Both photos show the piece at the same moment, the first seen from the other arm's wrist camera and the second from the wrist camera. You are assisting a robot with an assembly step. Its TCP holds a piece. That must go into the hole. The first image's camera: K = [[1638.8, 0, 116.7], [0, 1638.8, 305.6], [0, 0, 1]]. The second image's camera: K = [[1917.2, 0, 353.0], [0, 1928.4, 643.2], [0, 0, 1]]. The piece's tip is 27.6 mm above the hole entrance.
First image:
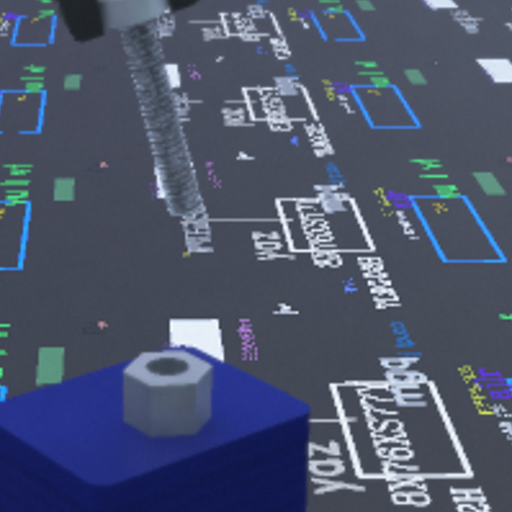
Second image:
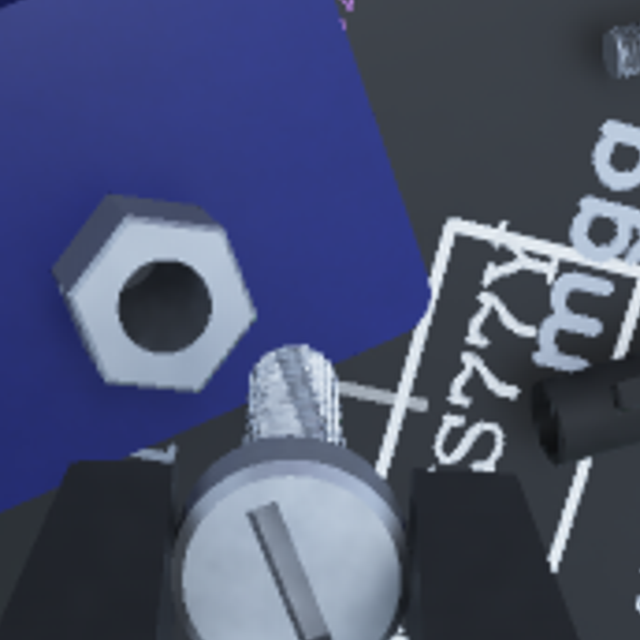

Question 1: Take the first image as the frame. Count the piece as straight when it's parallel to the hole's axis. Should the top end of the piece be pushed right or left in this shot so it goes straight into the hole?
Right.

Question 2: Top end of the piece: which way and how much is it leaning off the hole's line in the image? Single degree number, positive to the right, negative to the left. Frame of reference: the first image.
-14°

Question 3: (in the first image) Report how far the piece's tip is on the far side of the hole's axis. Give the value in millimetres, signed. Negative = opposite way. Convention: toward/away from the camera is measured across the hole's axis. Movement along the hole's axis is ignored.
1.6

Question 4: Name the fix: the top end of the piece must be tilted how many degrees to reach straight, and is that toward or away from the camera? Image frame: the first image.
2 degrees away from the camera
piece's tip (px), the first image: [186, 209]
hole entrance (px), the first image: [167, 366]
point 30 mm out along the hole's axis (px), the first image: [167, 198]
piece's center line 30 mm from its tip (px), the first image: [140, 37]
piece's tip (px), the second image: [293, 388]
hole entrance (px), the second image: [165, 307]
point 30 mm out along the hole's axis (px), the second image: [250, 411]
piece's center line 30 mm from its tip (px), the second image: [292, 526]
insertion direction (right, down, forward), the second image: [-0.27, -0.38, 0.89]
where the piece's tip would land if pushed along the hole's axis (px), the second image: [208, 296]
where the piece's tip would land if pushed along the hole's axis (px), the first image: [185, 362]
